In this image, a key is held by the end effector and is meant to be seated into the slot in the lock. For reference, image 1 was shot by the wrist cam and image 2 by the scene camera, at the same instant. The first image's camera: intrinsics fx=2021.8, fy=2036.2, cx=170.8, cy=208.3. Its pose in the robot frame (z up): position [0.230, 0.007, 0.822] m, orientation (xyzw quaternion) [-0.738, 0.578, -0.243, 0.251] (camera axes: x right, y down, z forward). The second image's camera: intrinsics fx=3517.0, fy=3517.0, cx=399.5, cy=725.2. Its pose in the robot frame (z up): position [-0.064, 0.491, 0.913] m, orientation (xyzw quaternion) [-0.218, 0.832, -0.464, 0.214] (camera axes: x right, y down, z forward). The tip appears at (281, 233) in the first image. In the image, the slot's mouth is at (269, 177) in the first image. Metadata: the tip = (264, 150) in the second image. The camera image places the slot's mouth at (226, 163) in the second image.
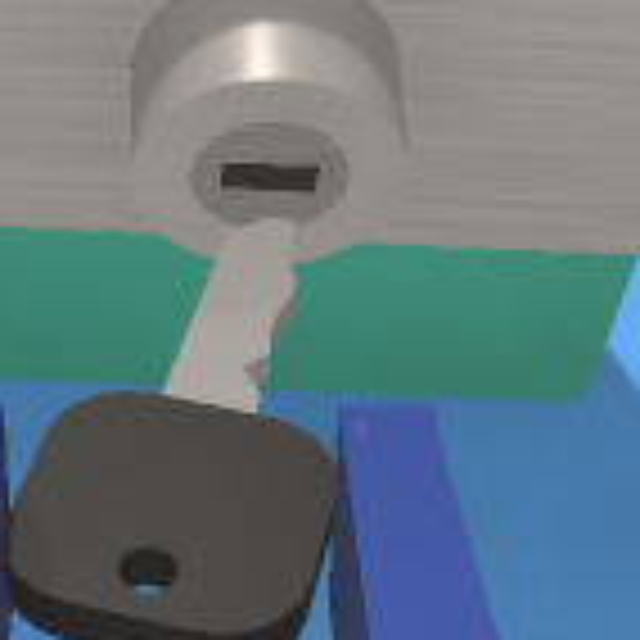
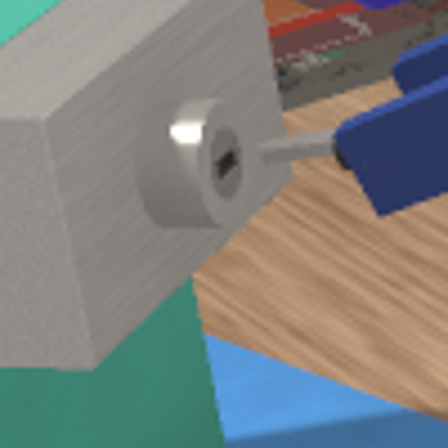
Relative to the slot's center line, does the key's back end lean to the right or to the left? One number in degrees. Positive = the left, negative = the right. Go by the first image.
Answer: 14

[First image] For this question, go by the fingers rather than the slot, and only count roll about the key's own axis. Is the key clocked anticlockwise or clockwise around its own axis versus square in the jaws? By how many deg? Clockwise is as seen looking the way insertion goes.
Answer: clockwise, 2°

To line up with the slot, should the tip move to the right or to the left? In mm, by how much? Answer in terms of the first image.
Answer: left, 0.8 mm

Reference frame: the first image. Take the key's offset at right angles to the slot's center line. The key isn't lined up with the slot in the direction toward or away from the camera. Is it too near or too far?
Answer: Too near

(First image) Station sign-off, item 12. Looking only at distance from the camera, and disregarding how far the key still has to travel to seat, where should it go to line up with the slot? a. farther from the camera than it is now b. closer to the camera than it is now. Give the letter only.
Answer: a

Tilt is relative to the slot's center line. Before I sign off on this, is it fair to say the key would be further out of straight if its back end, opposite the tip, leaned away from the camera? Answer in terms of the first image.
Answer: No
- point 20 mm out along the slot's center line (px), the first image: (277, 369)
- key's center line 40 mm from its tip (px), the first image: (149, 585)
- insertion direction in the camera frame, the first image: [0.00, -0.76, 0.65]
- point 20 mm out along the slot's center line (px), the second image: (323, 163)
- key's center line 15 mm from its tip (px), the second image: (322, 142)
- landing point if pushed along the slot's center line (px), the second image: (224, 150)
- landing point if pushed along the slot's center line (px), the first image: (277, 157)

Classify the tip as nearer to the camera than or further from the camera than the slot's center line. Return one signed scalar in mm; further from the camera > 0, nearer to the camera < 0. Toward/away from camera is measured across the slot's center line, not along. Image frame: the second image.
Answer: -0.5

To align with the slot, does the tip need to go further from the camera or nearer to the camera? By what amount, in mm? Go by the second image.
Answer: further, 0.5 mm

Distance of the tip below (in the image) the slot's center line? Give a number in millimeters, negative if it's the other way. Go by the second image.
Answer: -2.5

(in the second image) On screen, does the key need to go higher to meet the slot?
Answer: No
